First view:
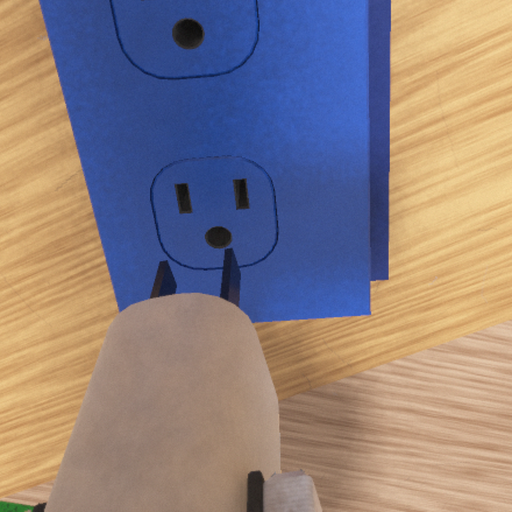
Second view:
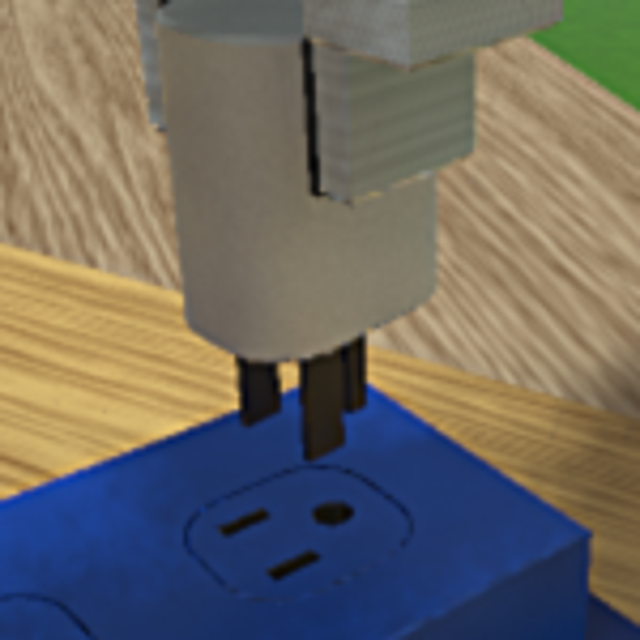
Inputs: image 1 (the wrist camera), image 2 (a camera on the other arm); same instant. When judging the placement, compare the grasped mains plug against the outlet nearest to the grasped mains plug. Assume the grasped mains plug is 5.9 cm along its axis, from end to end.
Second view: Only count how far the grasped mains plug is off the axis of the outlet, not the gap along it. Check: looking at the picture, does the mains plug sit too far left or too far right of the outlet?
Too far right
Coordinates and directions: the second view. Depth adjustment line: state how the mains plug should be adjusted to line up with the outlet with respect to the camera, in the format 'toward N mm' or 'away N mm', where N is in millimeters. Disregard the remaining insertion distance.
toward 1.9 mm
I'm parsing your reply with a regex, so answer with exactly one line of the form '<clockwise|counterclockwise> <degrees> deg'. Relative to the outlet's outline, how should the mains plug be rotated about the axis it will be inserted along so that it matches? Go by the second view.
clockwise 8 deg
